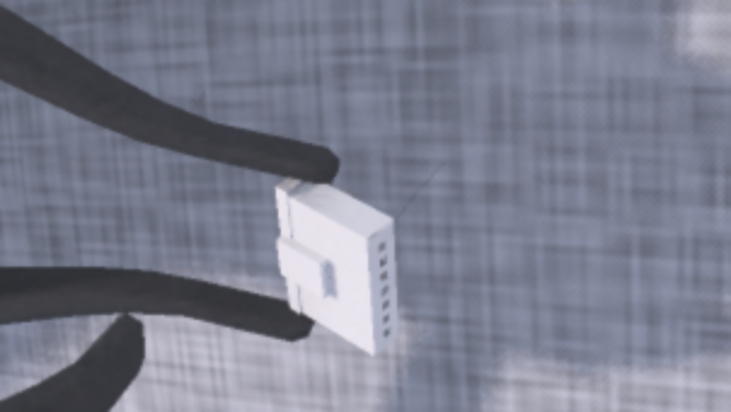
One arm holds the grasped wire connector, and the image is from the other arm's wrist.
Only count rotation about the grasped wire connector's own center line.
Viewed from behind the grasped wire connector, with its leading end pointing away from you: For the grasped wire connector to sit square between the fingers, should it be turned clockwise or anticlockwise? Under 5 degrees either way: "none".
Anticlockwise
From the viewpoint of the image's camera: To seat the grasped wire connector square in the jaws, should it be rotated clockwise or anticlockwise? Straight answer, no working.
Clockwise
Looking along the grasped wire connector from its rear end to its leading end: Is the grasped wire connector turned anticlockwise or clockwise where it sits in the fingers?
Clockwise
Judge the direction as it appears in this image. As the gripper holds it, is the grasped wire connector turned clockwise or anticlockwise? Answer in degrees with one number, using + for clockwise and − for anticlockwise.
-16
